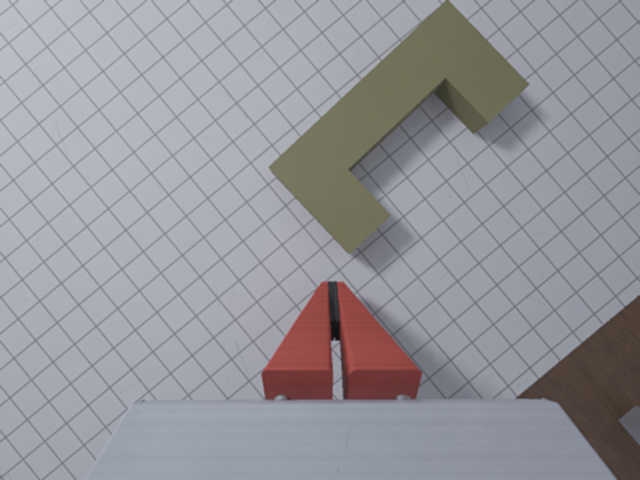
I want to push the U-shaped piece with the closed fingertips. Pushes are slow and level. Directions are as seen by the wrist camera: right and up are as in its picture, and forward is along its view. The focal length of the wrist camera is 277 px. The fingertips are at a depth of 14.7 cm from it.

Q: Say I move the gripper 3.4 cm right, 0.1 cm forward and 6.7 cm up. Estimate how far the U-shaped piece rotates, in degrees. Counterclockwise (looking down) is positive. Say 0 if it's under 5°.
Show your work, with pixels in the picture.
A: The push goes from (332, 290) to (397, 163).
In the picture, it goes mostly up.
The center of mass is at (387, 123).
The push's line passes right of the center of mass.
Pushing up, right of the center of mass, turns it counterclockwise.
Answer: 10
